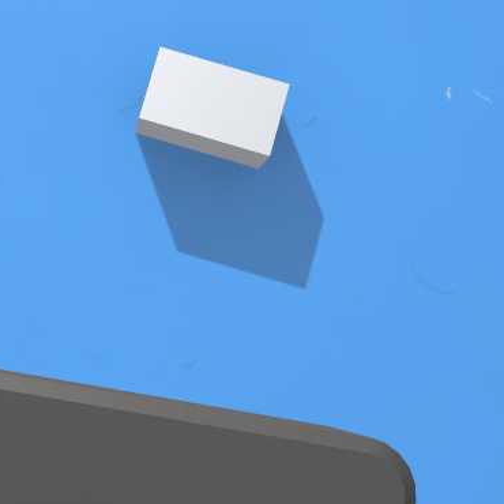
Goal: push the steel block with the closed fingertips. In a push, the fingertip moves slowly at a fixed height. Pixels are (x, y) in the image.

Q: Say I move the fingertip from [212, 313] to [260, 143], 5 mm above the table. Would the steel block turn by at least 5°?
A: Yes
